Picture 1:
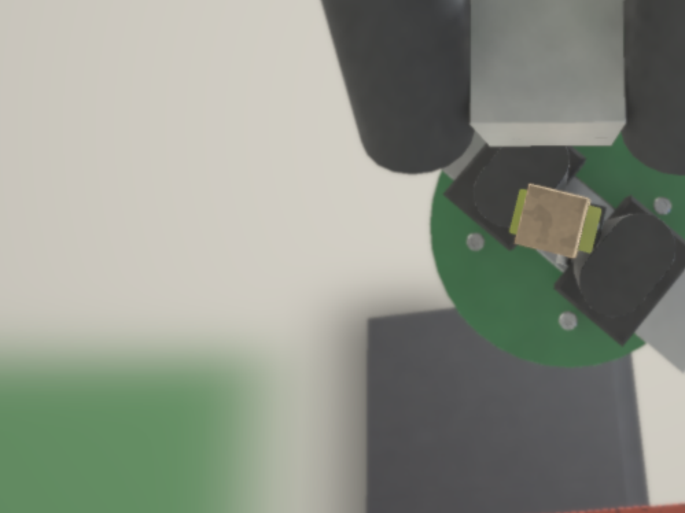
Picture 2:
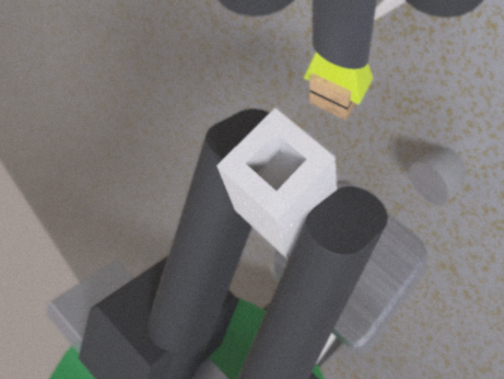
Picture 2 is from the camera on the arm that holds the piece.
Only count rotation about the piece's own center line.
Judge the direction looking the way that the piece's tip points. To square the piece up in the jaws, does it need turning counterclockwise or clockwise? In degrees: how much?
counterclockwise, 26 degrees
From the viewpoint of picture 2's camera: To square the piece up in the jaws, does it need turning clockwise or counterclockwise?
counterclockwise
